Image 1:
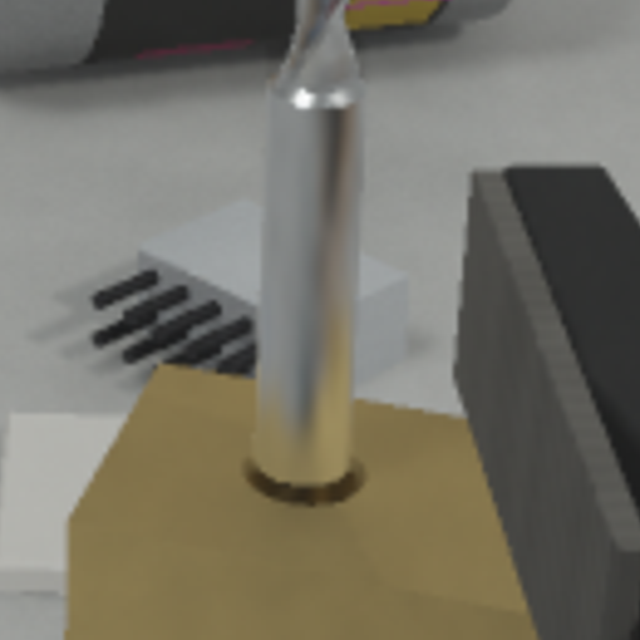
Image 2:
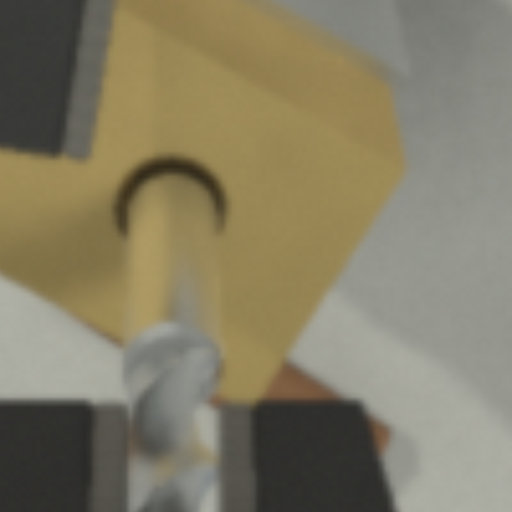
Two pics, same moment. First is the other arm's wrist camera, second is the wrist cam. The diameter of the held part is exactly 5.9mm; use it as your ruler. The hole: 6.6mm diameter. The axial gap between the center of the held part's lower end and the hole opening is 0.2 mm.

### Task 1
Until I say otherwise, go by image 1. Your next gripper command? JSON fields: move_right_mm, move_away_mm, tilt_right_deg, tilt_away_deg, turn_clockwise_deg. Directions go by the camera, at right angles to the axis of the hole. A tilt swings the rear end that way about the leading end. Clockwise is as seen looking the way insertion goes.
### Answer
{"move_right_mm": 0.2, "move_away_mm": -0.2, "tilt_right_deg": 0, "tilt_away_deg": 0, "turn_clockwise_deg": 0}
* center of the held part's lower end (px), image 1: (301,467)
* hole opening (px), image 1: (304,472)
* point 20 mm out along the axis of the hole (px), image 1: (316,181)
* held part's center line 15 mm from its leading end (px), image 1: (310,252)
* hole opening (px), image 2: (170,208)
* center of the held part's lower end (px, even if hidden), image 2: (172,213)
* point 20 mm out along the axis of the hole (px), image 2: (170,324)
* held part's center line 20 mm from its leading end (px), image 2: (172,329)
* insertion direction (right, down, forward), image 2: [0.00, -0.29, 0.96]
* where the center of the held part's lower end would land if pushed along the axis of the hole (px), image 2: (172,212)
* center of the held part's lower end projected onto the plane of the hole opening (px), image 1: (301,470)
